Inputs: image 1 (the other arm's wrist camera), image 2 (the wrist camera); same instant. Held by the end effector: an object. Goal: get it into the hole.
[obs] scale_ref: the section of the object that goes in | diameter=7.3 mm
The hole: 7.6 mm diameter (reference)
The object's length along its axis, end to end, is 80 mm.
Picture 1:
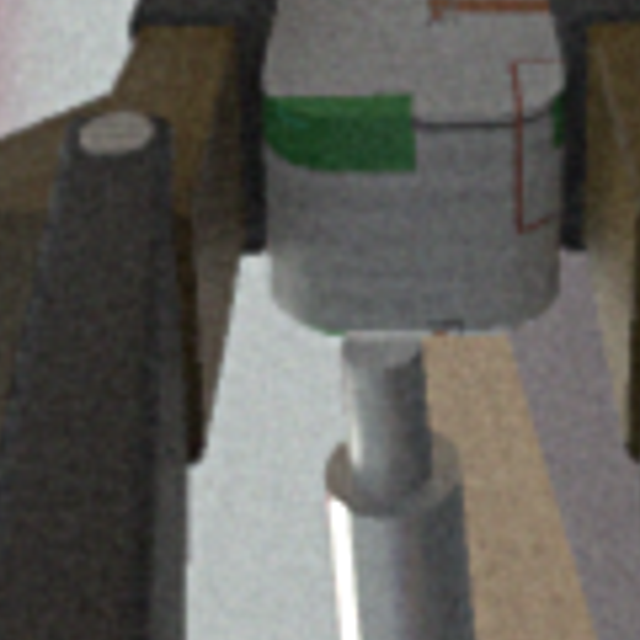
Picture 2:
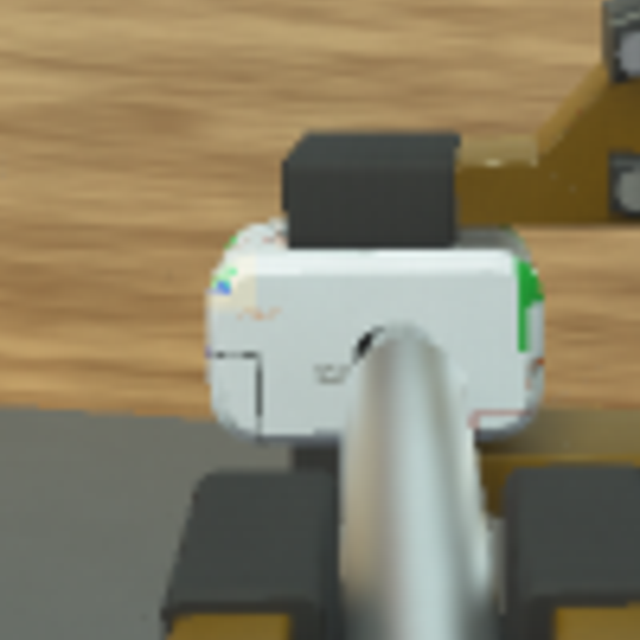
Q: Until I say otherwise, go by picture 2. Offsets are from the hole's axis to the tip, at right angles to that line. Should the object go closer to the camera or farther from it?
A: Farther

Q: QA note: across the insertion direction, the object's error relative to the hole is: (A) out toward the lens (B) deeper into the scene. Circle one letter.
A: A

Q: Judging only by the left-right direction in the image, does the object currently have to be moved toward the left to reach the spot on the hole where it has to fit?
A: Yes

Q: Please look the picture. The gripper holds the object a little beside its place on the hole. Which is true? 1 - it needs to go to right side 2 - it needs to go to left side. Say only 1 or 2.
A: 2

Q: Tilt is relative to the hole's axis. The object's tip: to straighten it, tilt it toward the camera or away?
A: Away, by 4.3°.

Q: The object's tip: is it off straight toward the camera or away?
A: Toward, by 4.3°.
